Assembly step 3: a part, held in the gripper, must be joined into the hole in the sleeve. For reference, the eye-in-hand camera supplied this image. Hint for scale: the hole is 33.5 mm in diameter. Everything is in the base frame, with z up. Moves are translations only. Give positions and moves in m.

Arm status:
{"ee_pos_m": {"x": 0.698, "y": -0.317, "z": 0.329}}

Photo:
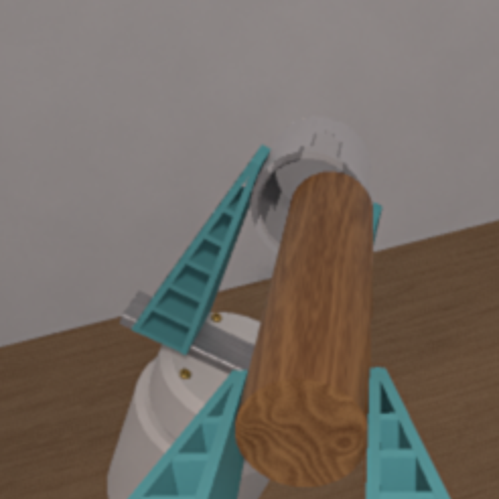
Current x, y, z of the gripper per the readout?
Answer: {"x": 0.698, "y": -0.317, "z": 0.329}
